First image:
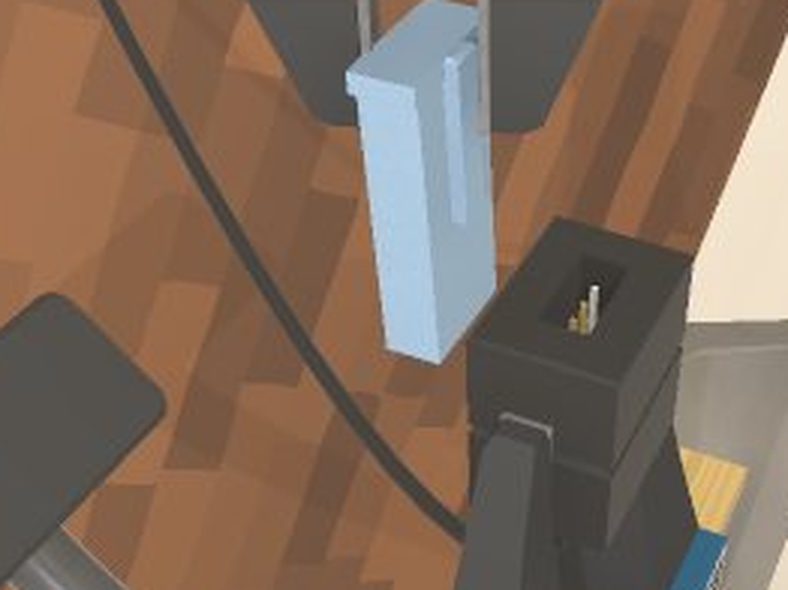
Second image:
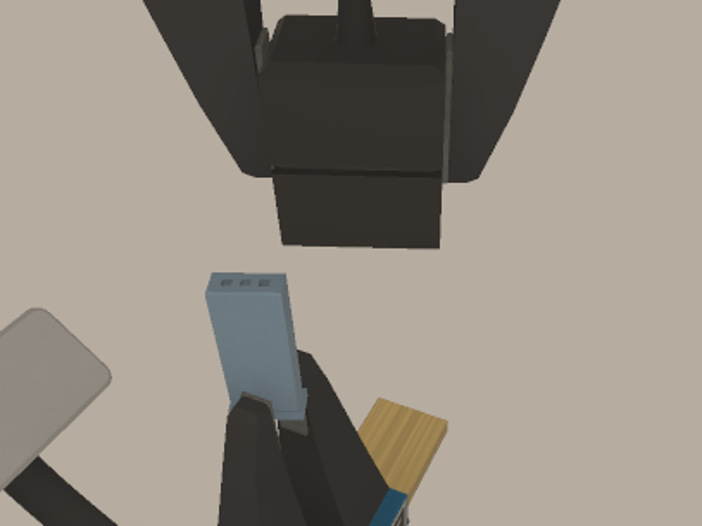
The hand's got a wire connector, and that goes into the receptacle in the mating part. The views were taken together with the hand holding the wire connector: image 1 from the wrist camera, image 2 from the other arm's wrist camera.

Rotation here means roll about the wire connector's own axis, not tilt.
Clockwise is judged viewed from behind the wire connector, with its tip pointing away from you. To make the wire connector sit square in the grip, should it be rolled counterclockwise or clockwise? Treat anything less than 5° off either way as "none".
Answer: counterclockwise
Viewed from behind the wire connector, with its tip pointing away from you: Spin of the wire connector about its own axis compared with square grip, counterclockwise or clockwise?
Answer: clockwise
